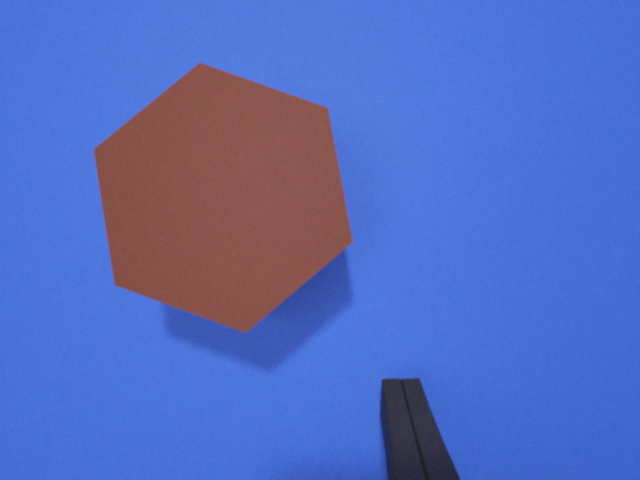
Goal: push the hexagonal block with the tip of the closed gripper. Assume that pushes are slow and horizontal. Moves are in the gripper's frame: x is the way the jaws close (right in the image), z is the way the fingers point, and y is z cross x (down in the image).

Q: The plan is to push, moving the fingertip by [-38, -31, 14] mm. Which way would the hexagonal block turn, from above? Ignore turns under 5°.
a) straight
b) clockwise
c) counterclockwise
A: b
